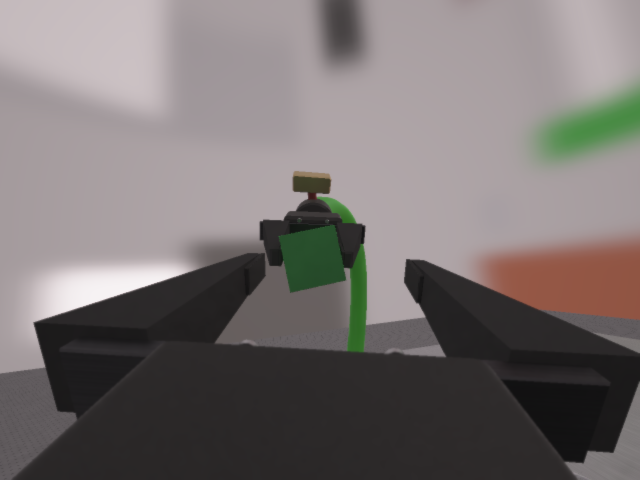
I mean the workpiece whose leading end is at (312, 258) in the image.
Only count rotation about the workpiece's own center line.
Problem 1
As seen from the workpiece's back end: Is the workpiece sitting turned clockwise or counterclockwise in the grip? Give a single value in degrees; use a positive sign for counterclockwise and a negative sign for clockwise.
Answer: -14
